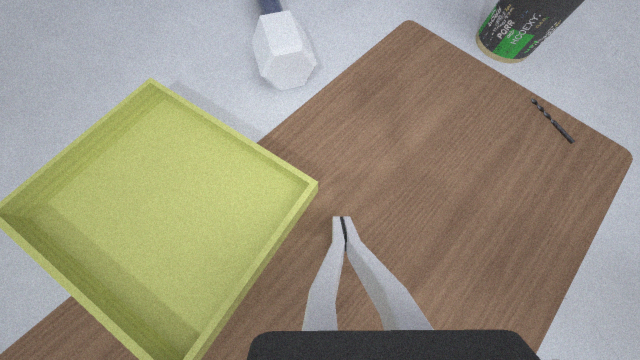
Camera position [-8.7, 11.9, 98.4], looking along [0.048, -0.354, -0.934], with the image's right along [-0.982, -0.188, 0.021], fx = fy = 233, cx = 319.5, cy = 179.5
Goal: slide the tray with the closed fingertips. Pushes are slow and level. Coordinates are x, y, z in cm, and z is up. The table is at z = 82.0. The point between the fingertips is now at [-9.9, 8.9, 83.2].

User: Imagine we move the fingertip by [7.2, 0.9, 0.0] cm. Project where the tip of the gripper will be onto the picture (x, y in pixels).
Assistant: [229, 216]

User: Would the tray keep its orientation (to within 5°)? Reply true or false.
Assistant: true
